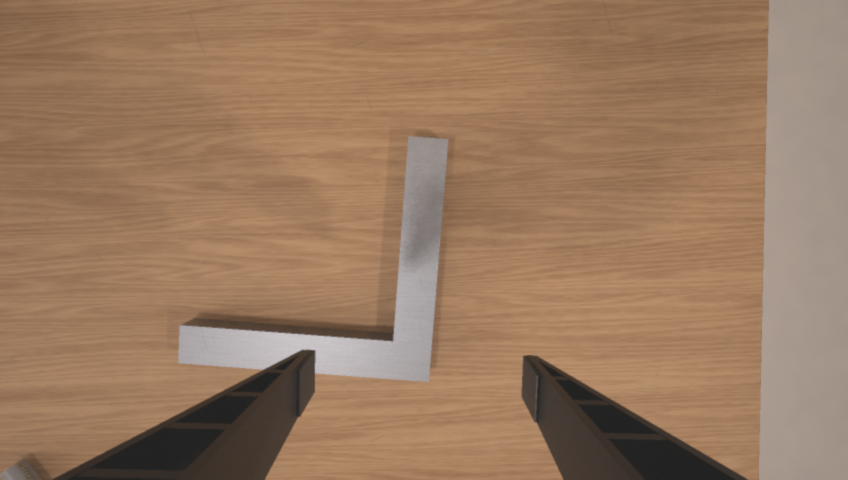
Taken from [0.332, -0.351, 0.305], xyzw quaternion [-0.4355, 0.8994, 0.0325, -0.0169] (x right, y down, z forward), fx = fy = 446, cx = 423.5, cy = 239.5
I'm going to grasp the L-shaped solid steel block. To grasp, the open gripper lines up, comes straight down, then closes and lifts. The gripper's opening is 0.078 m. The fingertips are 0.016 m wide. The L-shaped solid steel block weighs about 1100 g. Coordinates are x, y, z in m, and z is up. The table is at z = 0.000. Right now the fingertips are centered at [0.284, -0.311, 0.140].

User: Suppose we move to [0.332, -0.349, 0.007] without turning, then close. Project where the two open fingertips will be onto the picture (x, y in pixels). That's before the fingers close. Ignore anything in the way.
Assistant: [362, 206] and [479, 210]

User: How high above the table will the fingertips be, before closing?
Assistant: 0.007 m

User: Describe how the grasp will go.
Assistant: It swings in the fingers, since they grip too far from its center of mass.
